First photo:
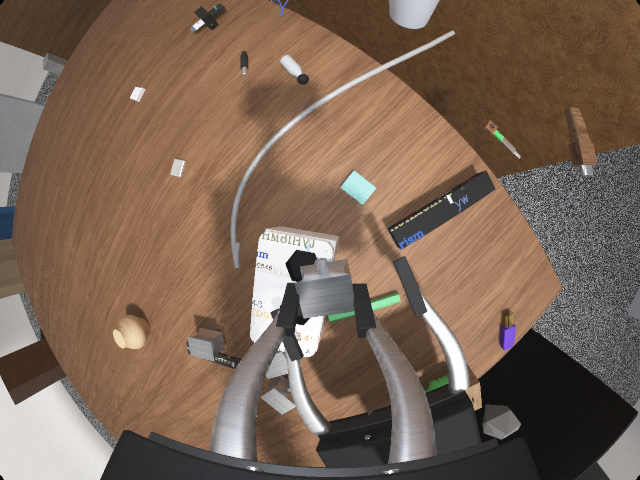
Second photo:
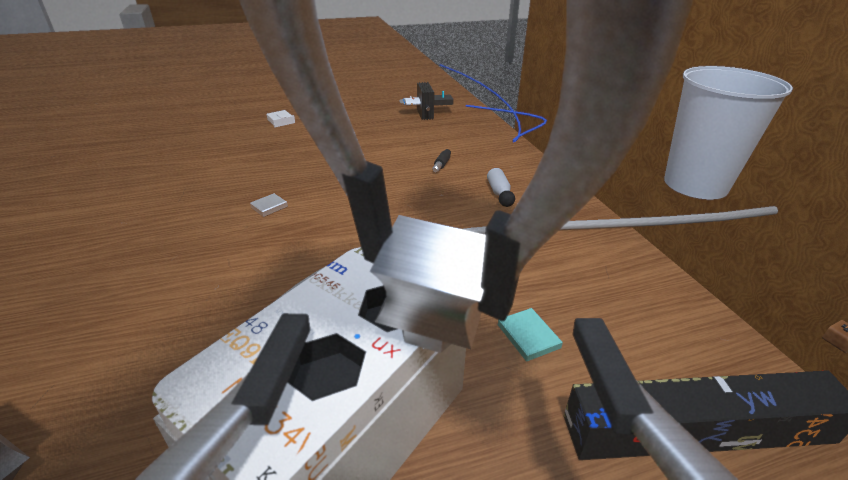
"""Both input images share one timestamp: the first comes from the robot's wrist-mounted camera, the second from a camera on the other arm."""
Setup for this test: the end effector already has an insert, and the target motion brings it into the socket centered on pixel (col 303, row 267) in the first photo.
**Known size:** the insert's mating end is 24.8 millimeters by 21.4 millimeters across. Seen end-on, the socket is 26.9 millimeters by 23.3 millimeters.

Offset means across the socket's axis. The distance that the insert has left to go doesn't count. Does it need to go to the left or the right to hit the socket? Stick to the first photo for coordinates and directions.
left

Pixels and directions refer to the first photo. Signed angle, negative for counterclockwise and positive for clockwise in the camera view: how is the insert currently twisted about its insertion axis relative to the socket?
-19°

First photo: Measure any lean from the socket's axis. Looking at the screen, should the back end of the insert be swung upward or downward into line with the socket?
upward

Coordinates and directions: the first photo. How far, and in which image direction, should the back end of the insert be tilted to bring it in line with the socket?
6° to the left

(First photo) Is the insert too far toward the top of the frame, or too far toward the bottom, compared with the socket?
Too far toward the bottom

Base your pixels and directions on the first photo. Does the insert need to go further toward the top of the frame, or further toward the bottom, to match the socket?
Further toward the top
